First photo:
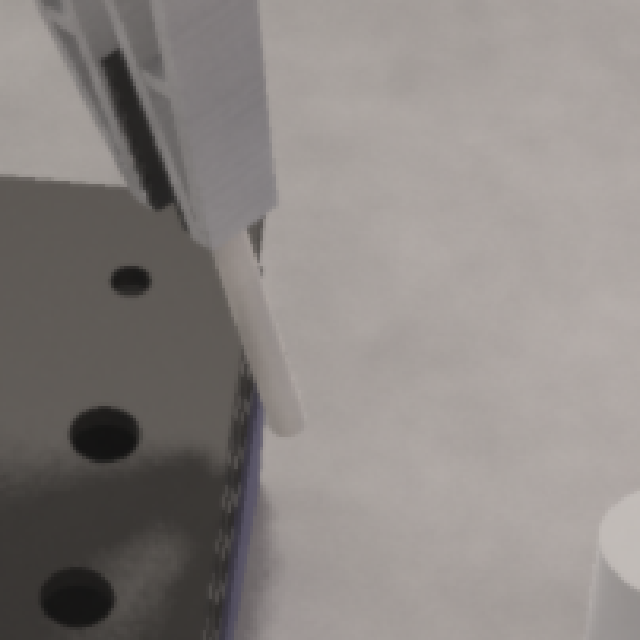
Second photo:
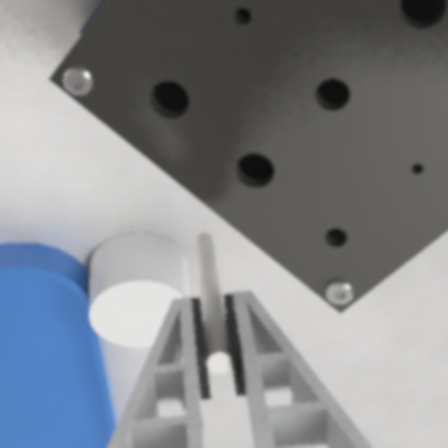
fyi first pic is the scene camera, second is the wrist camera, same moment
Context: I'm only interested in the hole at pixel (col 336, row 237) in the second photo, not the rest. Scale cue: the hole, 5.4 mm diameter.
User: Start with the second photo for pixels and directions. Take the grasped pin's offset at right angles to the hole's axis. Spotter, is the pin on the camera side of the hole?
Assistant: No
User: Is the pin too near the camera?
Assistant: No
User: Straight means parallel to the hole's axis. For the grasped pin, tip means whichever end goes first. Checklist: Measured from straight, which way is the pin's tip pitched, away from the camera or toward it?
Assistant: The tip is pitched 11° away from the camera.
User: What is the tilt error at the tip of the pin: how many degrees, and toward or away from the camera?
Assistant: 11° away from the camera
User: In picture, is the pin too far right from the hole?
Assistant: No
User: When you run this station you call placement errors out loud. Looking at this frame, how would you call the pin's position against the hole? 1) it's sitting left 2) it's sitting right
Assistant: 1
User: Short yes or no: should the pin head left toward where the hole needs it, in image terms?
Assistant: No
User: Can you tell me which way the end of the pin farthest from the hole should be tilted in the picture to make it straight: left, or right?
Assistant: Left
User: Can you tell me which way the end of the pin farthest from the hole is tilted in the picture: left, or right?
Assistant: Right
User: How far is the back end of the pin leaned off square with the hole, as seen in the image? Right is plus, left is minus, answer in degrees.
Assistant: 12°
